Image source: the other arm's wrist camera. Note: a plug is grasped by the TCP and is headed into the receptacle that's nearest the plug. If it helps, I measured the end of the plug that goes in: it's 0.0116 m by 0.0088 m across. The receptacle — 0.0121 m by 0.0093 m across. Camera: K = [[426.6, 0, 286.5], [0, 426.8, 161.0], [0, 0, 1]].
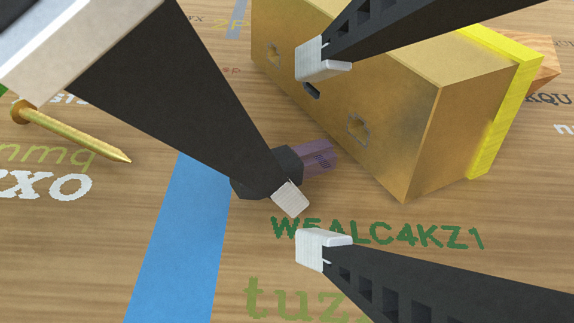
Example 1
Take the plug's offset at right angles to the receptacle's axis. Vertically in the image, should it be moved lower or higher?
Higher
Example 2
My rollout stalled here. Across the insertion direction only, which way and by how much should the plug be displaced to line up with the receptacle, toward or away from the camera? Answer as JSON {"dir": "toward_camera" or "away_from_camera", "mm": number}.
{"dir": "away_from_camera", "mm": 4.2}
